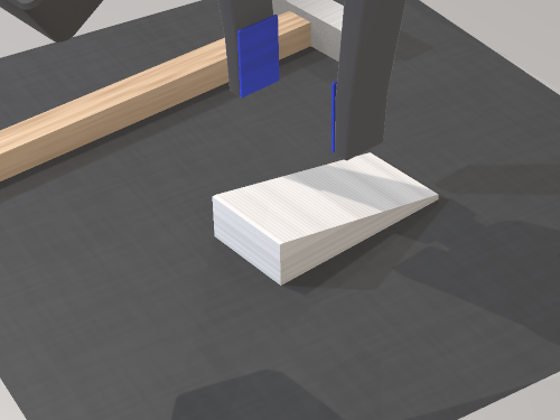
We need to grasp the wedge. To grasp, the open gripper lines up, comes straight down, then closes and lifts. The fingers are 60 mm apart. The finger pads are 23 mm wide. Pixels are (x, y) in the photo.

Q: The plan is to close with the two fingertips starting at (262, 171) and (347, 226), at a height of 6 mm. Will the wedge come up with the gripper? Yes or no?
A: No
